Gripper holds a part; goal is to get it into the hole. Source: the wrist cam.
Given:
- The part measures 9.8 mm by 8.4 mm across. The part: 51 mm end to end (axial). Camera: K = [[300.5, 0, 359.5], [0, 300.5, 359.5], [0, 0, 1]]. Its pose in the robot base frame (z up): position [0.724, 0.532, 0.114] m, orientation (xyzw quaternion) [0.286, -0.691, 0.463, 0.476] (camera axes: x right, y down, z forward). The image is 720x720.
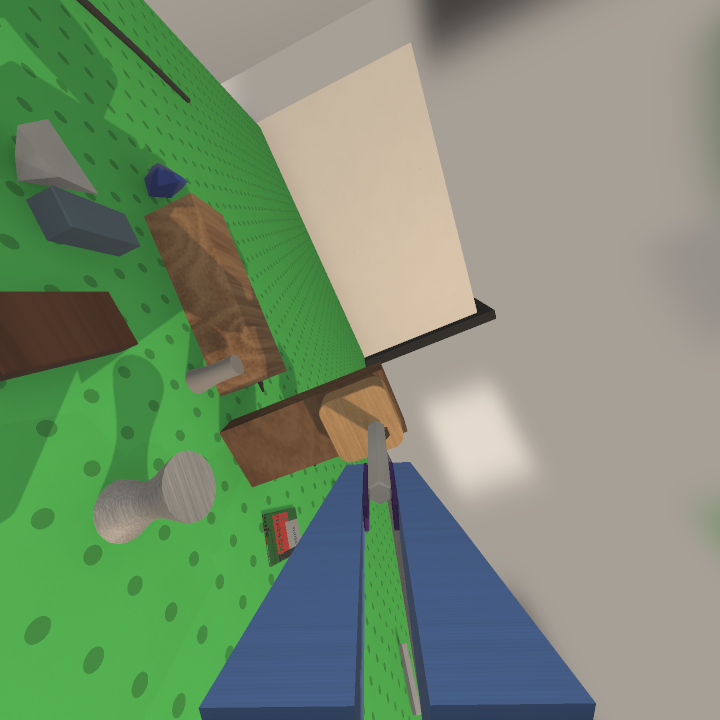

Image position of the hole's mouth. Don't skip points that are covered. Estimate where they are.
(380, 433)
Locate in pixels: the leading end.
(376, 428)
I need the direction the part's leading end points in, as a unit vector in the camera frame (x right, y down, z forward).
[0.02, -0.24, 0.97]
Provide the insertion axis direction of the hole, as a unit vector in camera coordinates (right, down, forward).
[0.02, -0.27, 0.96]
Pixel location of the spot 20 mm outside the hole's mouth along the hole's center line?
(383, 455)
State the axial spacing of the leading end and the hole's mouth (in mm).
2
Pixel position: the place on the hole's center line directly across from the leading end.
(380, 435)
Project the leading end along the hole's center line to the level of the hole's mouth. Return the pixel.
(375, 427)
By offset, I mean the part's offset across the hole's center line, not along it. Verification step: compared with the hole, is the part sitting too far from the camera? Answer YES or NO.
NO
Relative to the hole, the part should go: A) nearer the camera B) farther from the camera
B
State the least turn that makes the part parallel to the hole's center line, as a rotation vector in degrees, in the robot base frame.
[0, 0, 2]
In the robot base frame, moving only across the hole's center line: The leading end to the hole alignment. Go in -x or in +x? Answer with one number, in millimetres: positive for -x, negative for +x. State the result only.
5
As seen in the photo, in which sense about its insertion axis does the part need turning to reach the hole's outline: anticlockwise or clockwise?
anticlockwise
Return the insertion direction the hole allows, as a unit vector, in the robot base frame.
[-0.16, -0.99, 0.00]
